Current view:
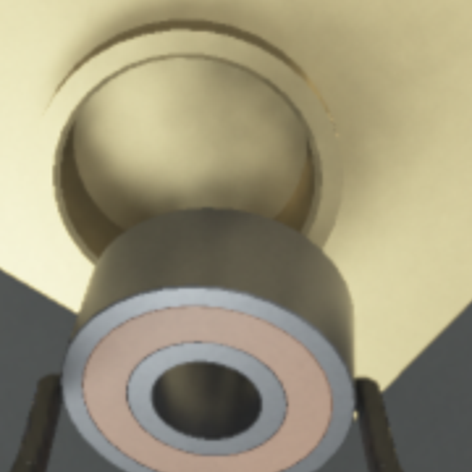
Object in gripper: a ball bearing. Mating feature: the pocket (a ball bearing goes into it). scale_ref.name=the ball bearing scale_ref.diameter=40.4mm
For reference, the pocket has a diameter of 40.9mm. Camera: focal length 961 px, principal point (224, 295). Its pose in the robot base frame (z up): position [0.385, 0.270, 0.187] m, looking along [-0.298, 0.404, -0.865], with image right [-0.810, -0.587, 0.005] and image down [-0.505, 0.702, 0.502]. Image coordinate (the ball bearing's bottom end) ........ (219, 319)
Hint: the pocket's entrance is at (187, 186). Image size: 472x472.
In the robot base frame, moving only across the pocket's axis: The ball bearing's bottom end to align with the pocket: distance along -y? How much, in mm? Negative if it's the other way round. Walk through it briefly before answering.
Move right ≈ -5.5 mm, along [-0.83, -0.55, 0.00]
Move to the far side ≈ -13.4 mm, along [-0.55, 0.83, 0.00]
y: -5.5 × -0.55 + -13.4 × 0.83 = -8.1 mm
=> 8.1
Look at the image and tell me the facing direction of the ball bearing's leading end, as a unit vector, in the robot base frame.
[0.01, -0.19, -0.98]
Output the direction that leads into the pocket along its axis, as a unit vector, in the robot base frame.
[0.00, 0.00, -1.00]
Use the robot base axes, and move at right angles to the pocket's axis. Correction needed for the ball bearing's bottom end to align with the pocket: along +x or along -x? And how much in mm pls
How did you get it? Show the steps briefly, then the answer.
Move right ≈ -5.5 mm, along [-0.83, -0.55, 0.00]
Move to the far side ≈ -13.4 mm, along [-0.55, 0.83, 0.00]
x: -5.5 × -0.83 + -13.4 × -0.55 = 11.9 mm
=> +x, 11.9 mm
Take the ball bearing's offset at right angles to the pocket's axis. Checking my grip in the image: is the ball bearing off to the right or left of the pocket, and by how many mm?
Right, 5.5 mm
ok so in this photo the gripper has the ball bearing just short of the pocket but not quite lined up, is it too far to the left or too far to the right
too far to the right
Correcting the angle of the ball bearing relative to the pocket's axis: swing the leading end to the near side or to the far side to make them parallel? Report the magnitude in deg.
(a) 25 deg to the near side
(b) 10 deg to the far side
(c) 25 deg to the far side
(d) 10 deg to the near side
b
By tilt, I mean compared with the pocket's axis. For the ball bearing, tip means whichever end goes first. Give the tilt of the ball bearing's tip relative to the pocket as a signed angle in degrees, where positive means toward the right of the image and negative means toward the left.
+5°
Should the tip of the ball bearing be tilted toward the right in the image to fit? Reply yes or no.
no
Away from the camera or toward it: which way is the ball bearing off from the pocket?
away
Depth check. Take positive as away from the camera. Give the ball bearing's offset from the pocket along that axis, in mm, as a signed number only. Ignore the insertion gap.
+13.4
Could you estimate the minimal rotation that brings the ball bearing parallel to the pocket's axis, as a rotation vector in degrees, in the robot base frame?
[11, 1, 0]
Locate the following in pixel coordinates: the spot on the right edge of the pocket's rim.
(315, 190)
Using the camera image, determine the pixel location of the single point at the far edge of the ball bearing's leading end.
(216, 412)
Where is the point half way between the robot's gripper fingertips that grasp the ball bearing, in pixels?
(209, 385)
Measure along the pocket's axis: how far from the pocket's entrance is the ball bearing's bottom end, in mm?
18.4 mm
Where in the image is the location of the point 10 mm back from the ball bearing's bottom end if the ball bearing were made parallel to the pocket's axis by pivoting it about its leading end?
(219, 356)
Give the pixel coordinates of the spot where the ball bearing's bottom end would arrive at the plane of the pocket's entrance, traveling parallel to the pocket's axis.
(219, 261)
